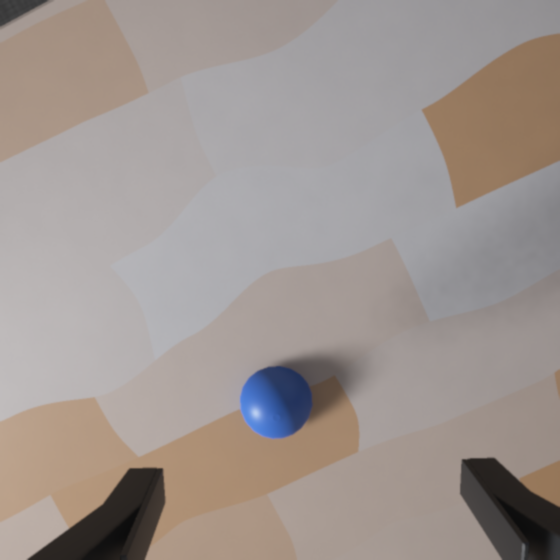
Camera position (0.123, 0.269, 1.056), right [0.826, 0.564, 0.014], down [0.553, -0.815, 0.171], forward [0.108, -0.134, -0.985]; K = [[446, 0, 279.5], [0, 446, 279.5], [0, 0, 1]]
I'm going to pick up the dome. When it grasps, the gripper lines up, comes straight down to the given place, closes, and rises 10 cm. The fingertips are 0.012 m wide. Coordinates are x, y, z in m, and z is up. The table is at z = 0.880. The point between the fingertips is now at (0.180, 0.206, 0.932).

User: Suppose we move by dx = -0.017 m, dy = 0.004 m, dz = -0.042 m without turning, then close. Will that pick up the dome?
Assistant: No

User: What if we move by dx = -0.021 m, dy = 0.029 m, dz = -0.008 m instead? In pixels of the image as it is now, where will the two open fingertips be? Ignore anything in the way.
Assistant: (163, 364) and (455, 357)

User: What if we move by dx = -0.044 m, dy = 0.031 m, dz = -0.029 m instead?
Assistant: (123, 303) and (383, 297)

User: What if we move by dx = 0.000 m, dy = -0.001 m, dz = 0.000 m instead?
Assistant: (162, 487) and (457, 479)
